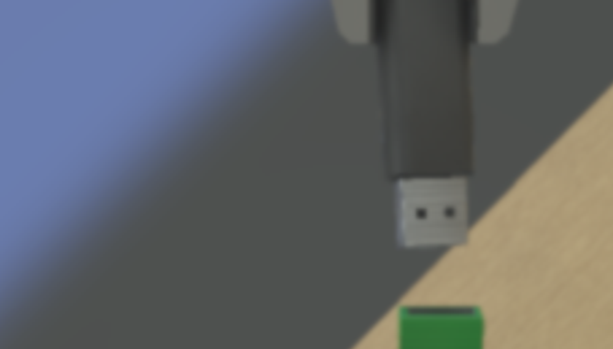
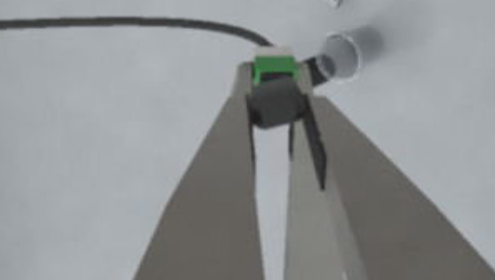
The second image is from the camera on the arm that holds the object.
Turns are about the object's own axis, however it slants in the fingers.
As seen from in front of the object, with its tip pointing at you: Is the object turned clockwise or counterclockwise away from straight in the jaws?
clockwise
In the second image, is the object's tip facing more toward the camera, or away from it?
away
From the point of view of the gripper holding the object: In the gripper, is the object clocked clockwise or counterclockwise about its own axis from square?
counterclockwise
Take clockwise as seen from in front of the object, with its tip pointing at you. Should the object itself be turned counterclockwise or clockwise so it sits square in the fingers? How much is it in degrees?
14° counterclockwise
